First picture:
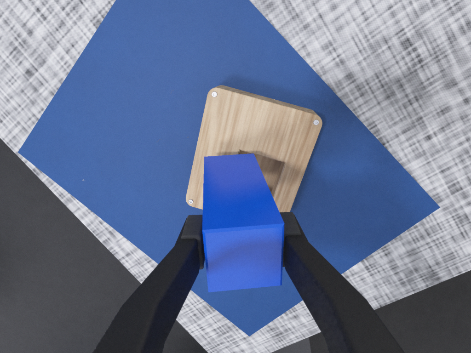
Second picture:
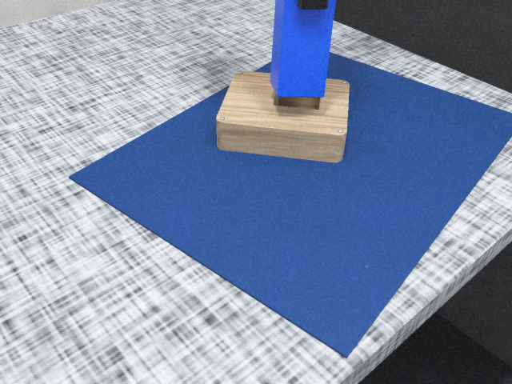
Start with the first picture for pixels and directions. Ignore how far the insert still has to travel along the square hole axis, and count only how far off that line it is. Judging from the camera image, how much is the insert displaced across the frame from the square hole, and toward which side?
21.4 mm toward the left
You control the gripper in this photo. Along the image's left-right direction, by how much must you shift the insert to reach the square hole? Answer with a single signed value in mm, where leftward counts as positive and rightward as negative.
-21.4 mm
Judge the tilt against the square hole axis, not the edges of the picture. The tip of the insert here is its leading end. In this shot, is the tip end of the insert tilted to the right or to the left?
It's tilted to the left.
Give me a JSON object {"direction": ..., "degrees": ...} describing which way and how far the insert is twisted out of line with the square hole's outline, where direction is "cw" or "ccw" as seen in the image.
{"direction": "ccw", "degrees": 16}
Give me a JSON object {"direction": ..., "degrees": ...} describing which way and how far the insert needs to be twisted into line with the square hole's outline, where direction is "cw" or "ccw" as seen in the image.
{"direction": "cw", "degrees": 16}
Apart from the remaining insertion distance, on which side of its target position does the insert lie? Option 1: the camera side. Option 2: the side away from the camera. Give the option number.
1
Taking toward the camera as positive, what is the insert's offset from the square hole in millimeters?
2.4 mm
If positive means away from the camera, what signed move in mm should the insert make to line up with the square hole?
+2.4 mm
